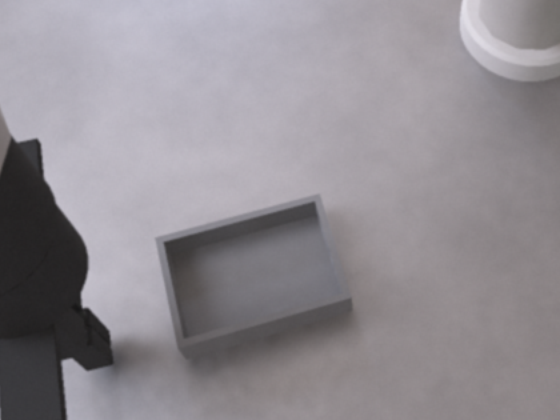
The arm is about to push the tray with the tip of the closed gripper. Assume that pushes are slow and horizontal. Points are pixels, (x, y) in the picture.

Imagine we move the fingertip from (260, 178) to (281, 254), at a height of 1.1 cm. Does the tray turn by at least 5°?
Yes.
